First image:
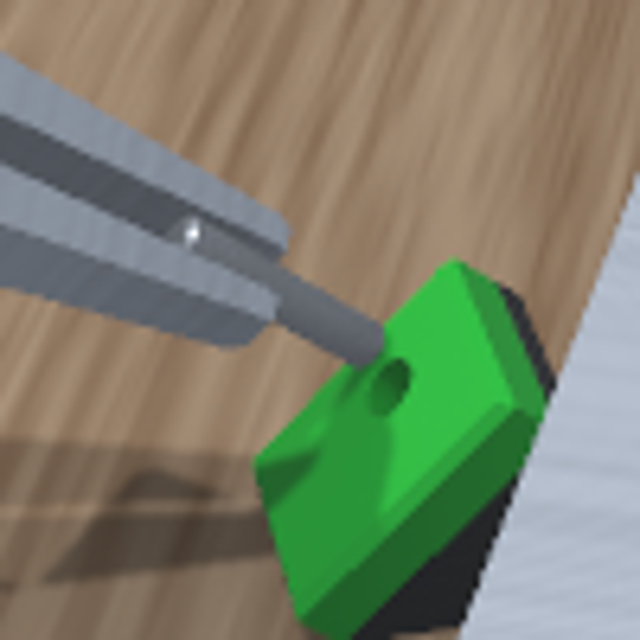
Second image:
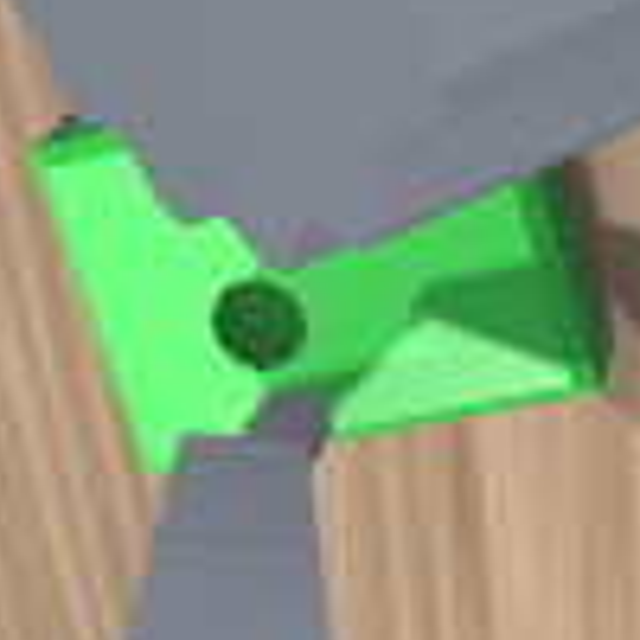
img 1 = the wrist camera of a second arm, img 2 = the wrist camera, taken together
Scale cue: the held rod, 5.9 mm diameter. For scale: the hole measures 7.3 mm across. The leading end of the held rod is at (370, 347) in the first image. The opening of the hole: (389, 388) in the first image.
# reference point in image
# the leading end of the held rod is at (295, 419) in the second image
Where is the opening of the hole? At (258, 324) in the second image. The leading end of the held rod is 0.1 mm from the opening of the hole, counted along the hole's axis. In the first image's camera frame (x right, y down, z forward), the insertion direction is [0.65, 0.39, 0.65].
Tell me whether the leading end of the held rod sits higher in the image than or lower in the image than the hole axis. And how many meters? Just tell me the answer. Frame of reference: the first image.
0.003 m higher
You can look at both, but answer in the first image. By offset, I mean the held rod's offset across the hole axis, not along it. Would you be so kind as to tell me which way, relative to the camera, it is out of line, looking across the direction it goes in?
Away from the camera
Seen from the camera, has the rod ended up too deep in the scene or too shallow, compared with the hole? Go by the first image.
Too deep
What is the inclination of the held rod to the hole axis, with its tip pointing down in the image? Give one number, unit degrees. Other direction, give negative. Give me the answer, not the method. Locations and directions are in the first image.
0
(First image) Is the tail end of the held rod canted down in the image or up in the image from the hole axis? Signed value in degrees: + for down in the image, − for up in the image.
0
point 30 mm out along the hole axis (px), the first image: (183, 272)
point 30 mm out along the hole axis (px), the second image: (132, 508)
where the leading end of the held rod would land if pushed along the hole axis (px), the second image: (295, 418)
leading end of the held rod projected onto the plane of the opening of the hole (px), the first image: (371, 348)
